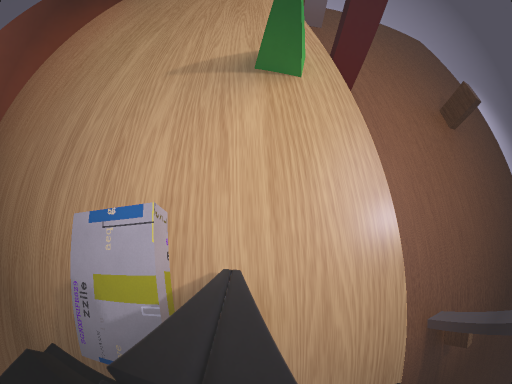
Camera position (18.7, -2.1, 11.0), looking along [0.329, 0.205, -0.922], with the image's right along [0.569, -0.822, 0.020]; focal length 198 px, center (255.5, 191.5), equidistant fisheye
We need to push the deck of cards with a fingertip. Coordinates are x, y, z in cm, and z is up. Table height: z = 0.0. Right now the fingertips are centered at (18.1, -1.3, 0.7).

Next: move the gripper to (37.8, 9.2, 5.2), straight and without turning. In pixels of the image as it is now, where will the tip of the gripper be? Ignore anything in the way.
(270, 10)

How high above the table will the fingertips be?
5.2 cm

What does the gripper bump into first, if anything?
The pyramid
